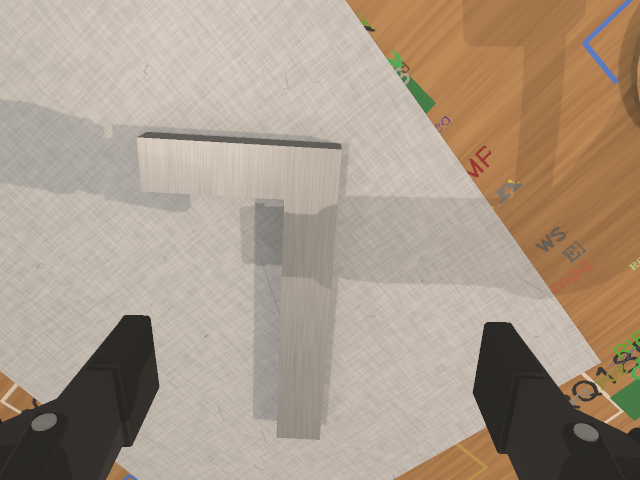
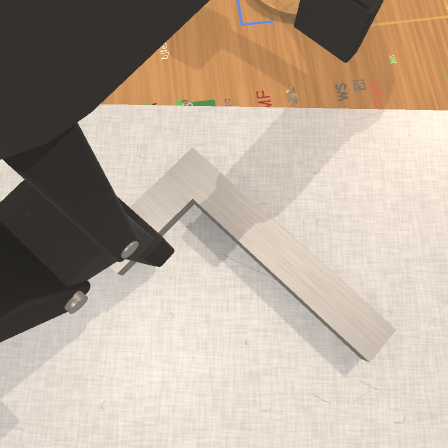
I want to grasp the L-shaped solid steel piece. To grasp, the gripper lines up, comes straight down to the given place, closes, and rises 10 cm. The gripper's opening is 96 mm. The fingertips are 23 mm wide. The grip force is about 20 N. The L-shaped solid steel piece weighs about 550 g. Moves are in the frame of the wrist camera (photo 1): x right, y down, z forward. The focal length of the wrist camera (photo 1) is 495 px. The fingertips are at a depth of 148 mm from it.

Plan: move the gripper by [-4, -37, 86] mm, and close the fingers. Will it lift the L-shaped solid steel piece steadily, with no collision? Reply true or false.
true

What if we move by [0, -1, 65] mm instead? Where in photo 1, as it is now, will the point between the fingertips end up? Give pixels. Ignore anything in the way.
[317, 317]

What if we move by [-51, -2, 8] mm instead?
[156, 344]

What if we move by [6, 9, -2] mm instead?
[337, 387]
